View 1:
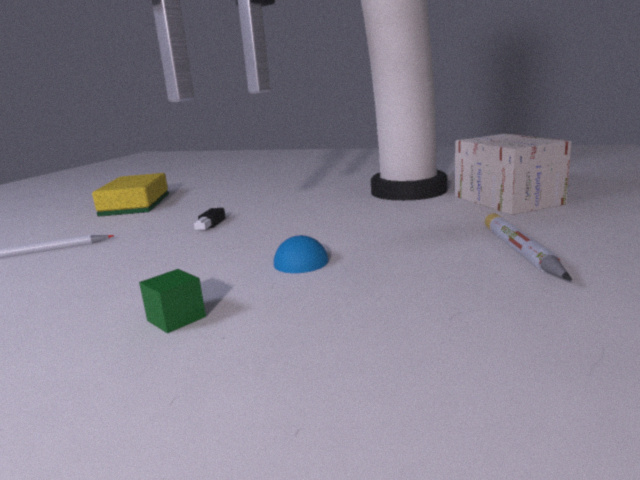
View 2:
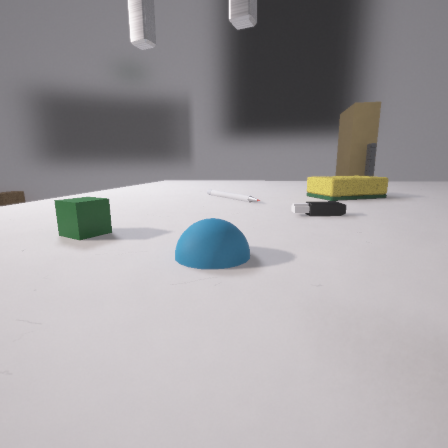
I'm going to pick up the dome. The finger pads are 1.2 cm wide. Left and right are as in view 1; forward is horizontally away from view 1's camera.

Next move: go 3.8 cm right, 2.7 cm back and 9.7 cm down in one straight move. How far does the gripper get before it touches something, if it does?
All the way
